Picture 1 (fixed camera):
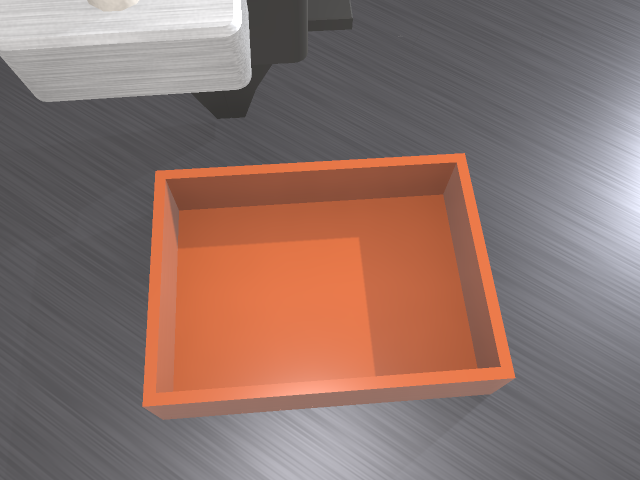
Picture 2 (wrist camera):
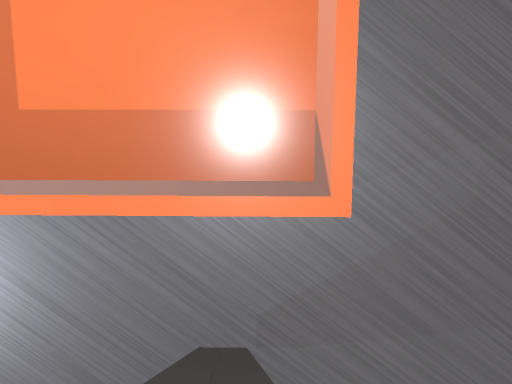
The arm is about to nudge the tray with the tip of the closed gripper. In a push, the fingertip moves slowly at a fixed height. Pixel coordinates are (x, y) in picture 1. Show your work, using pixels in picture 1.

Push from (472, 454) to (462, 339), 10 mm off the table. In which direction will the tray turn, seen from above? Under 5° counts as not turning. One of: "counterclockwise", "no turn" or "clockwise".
Center of mass: (320, 285)
Looking along the push, its line passes 53 mm right of the center of mass.
Pushing on the right turns it counterclockwise.
Answer: counterclockwise
